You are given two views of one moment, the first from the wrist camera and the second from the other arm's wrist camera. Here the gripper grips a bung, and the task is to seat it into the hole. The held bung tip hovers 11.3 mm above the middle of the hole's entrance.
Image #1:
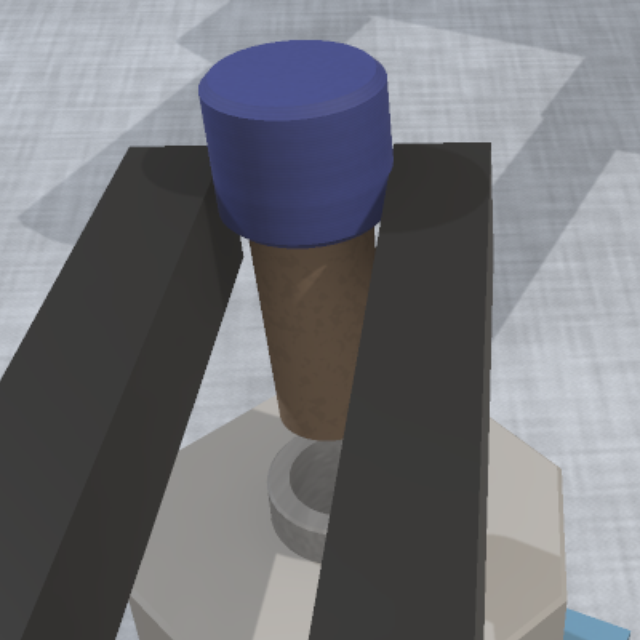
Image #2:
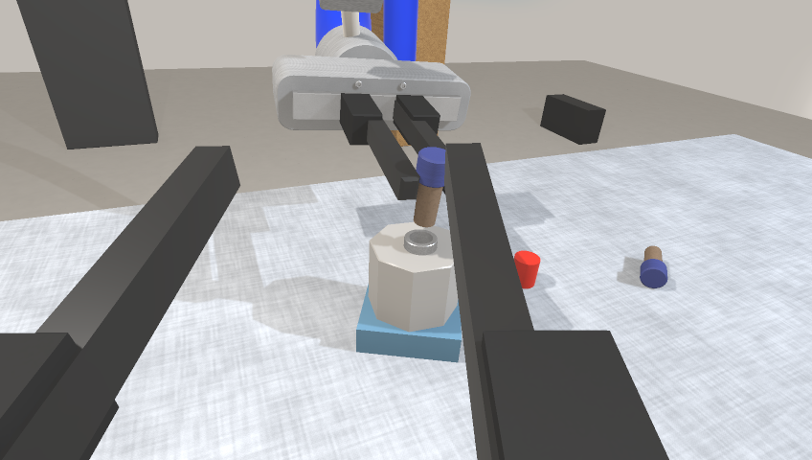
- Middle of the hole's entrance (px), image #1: (345, 473)
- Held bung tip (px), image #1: (333, 407)
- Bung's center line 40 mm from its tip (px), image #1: (295, 102)
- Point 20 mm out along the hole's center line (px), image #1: (336, 356)
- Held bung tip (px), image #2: (424, 221)
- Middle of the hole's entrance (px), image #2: (421, 237)
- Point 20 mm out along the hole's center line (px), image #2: (423, 207)
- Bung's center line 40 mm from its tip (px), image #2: (435, 159)
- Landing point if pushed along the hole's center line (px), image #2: (422, 237)
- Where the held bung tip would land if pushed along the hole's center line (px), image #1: (338, 471)
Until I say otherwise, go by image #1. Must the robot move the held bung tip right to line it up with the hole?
Yes
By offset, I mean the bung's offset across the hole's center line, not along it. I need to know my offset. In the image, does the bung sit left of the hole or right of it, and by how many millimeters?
Left of it, 0.9 mm
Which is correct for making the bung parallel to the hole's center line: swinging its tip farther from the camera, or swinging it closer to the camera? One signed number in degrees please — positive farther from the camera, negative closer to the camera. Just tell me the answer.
6
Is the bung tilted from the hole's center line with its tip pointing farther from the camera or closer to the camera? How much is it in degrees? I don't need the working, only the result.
Closer, 6°
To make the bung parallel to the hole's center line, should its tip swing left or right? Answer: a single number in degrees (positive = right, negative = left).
-2
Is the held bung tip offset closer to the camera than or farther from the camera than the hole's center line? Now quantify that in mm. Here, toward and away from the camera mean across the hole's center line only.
Farther, 0.5 mm
